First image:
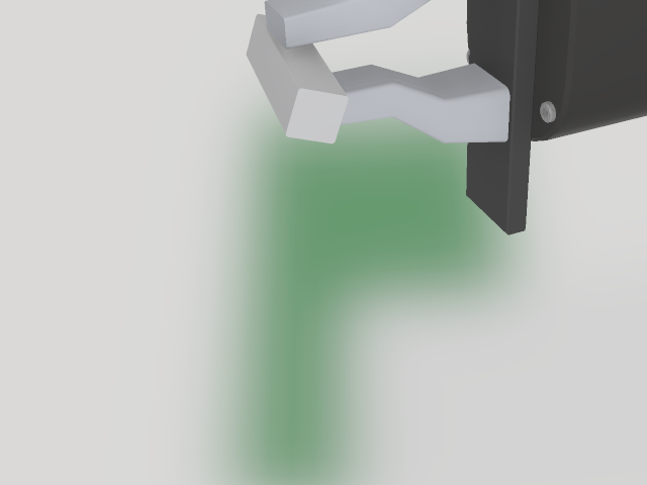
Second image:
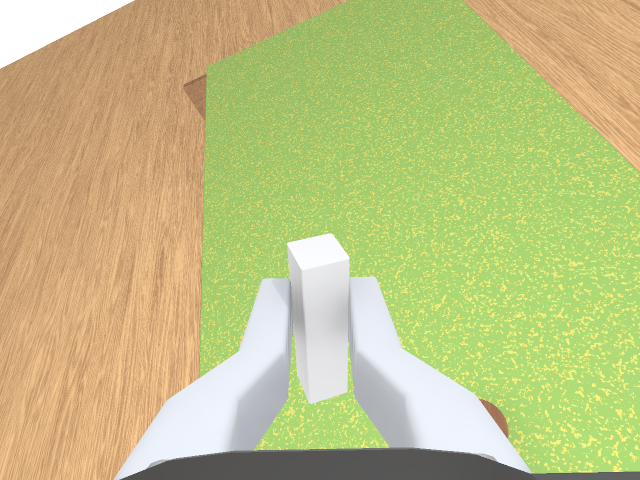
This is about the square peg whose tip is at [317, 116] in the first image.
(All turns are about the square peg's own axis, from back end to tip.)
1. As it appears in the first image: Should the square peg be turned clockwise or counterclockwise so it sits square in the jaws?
Counterclockwise
